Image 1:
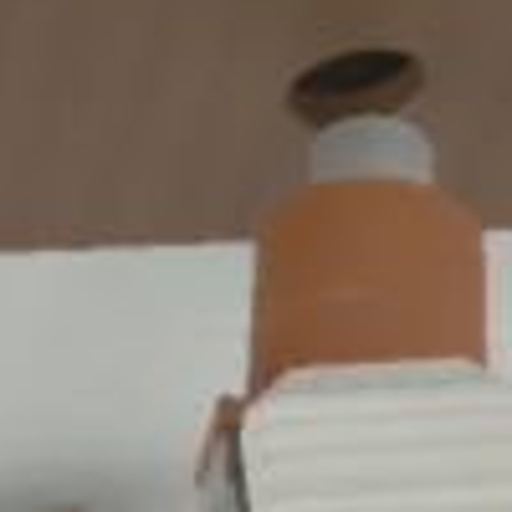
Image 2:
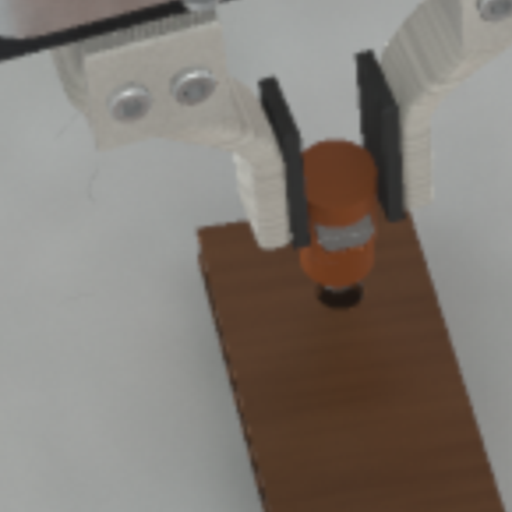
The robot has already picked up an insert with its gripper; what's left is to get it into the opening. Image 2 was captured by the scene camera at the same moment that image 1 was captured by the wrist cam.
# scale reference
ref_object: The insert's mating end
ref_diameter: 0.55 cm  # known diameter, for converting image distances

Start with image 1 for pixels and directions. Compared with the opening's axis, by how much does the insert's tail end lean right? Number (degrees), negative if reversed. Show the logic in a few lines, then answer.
Tip at [371, 151]
10 mm back along its center line: [367, 335]
If it were straight, that would be at [410, 342]
The difference has a component of 39.7 px left
At about 22.95 px/mm, that's 39.7 / 22.95 = 1.7 mm
Its tail end leans asin(1.7 / 10) = 10° that way, so its tip points right
Answer: -10
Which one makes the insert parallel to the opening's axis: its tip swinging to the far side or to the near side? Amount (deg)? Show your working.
If it were straight, the insert would be seen about 59° from end-on
It's seen about 53° from end-on
Its tail end leans 59 - 53 = 6° to the near side, so its tip points to the far side
Answer: 6° to the near side
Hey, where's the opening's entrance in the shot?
[357, 92]
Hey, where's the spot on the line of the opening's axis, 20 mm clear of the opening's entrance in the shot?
[436, 477]
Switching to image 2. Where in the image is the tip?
[337, 274]
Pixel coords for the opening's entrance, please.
[340, 291]
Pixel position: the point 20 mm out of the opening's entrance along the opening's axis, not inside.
[339, 189]
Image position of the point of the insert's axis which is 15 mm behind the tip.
[336, 216]
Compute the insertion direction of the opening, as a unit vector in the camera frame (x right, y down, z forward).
[-0.01, 0.64, 0.77]
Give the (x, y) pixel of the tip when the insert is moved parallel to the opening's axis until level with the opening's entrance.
[337, 292]
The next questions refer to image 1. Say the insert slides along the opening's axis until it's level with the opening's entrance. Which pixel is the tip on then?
[358, 88]
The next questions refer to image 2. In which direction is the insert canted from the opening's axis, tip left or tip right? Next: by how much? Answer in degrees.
0°
